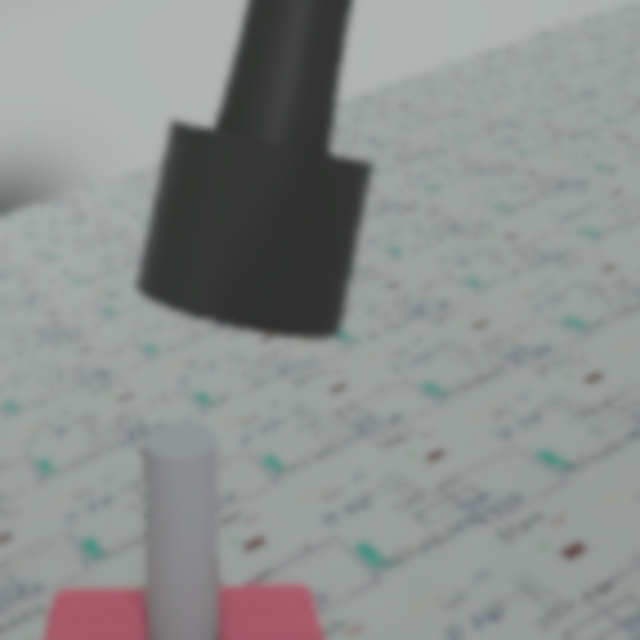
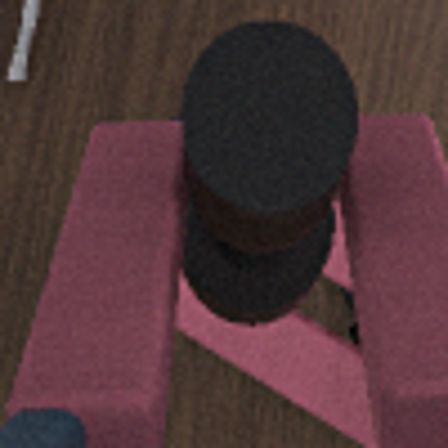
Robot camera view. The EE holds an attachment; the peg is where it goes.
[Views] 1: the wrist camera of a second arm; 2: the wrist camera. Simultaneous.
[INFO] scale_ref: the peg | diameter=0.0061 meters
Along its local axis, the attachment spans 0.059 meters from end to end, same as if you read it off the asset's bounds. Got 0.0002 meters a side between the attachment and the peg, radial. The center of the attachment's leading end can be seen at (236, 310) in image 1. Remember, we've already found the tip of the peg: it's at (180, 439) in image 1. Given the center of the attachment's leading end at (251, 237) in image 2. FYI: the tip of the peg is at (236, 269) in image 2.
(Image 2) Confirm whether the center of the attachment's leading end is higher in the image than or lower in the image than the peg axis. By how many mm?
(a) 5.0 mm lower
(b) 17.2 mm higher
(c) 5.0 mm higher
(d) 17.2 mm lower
c
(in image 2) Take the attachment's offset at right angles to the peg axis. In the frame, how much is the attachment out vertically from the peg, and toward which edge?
5.0 mm, toward the top edge
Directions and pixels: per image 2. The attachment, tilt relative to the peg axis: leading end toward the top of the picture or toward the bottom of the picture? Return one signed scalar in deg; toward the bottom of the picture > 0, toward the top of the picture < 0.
17
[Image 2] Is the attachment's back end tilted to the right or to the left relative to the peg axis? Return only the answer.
Left
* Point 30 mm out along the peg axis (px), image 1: (175, 79)
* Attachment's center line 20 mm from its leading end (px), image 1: (285, 72)
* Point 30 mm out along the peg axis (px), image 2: (265, 331)
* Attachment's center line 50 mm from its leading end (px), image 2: (266, 138)
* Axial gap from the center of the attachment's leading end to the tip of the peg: 10.3 mm
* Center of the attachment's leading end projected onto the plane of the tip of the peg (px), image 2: (242, 223)
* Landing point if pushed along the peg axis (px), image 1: (237, 428)
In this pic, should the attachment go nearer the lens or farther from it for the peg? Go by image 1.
Nearer
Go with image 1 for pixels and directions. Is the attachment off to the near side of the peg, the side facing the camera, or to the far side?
far
